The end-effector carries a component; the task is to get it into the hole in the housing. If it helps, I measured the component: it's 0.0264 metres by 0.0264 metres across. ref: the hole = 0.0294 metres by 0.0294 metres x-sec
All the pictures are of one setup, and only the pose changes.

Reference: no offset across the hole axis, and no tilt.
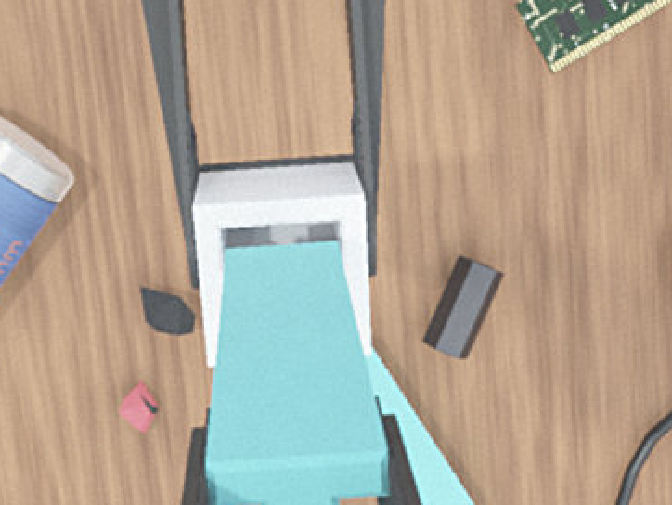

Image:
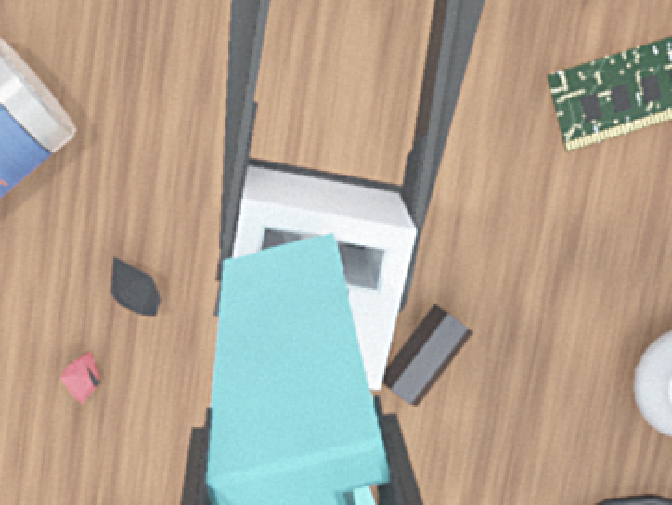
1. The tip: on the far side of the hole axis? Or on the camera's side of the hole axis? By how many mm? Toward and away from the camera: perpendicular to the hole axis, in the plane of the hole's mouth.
1.8 mm to the camera's side
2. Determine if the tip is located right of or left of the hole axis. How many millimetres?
5.0 mm left
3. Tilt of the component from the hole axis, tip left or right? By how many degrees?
0°
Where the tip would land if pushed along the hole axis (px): (292, 293)
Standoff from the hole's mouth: 2.9 mm

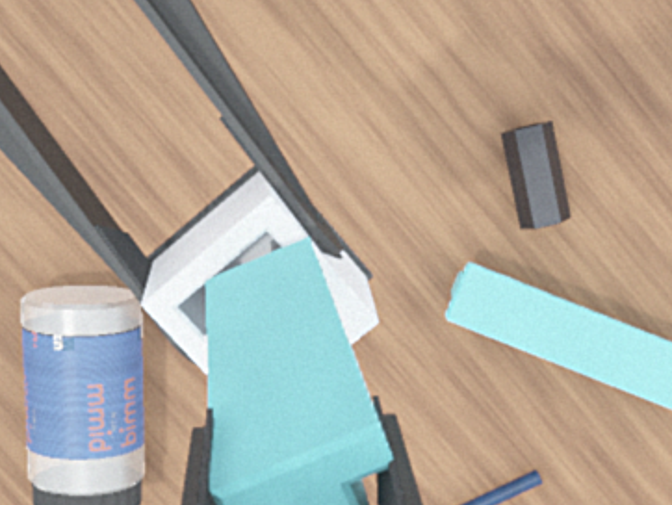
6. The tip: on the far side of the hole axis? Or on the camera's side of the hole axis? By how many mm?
4.1 mm to the camera's side
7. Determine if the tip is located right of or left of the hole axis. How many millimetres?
4.3 mm right
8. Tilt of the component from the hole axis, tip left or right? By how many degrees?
3° left
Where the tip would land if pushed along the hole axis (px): (277, 297)
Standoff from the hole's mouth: 7.2 mm

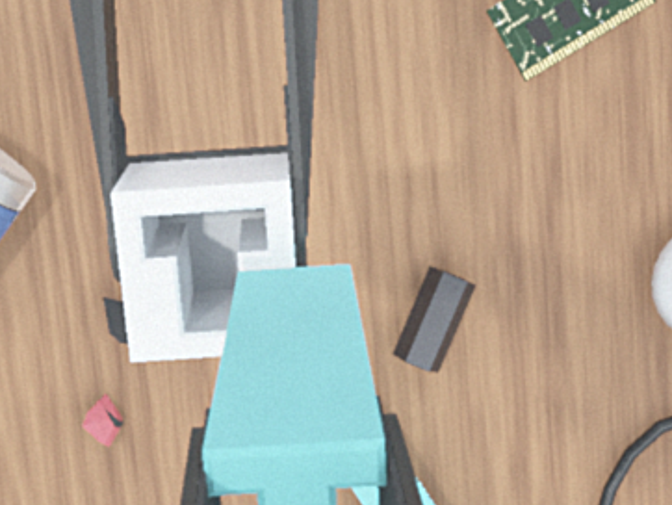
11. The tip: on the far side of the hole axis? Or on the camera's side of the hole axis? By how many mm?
9.9 mm to the far side
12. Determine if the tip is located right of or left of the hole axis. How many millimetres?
22.0 mm right
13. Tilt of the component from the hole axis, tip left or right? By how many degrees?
1° right
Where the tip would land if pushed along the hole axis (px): (297, 319)
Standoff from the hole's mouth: 0.7 mm

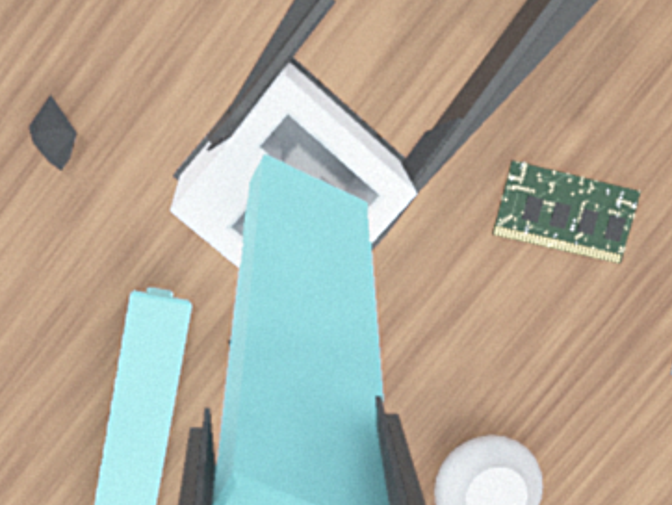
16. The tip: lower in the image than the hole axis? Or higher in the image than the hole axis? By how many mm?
3.0 mm lower
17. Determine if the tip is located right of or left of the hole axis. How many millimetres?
1.1 mm left
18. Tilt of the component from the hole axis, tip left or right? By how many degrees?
3° right
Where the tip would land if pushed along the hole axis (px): (289, 214)
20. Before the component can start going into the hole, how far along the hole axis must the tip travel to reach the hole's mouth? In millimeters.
Unclear from nearly end-on: probably 0 to 21 mm. A side view would settle it.

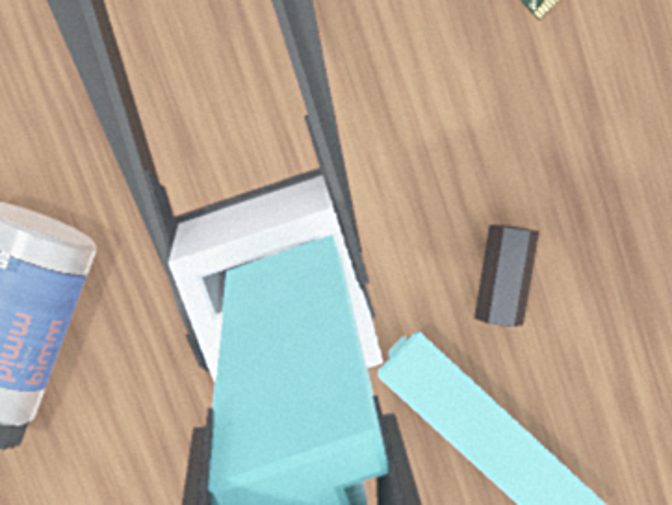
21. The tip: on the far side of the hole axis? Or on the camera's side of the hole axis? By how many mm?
4.9 mm to the camera's side
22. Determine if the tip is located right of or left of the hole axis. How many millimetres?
5.2 mm right
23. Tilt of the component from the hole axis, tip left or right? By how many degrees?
0°
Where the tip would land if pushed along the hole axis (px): (297, 293)
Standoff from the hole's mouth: 6.8 mm
